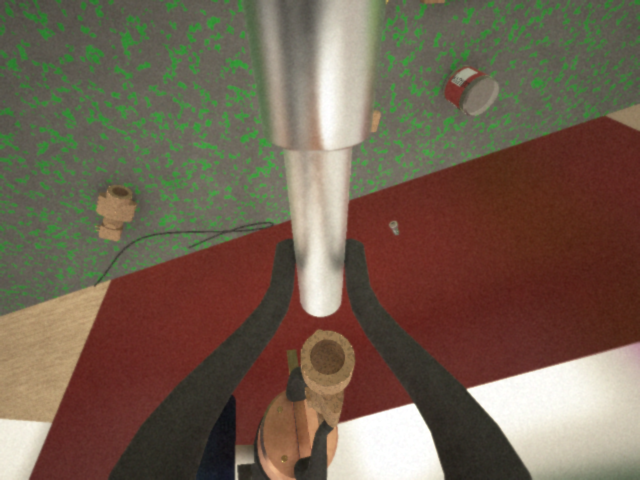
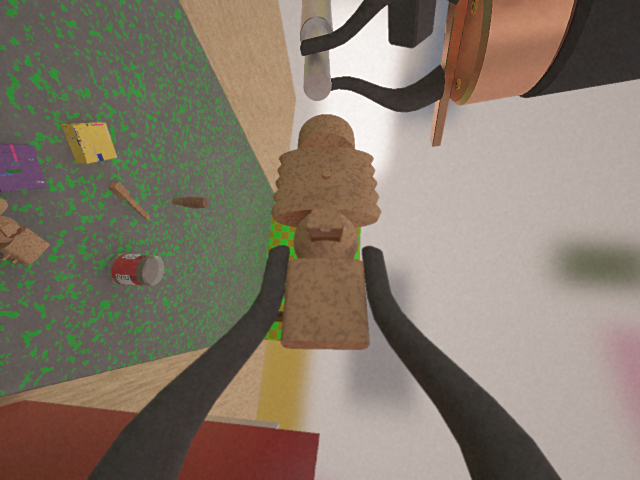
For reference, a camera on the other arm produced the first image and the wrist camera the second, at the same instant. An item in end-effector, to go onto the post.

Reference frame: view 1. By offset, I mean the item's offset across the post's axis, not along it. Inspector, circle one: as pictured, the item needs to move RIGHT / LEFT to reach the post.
Left
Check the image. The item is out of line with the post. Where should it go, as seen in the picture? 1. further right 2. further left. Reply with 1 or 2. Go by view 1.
2
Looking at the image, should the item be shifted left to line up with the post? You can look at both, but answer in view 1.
Yes
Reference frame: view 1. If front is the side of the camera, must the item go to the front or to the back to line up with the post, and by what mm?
To the back, 4 mm.
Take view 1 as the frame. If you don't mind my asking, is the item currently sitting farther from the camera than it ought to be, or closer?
closer
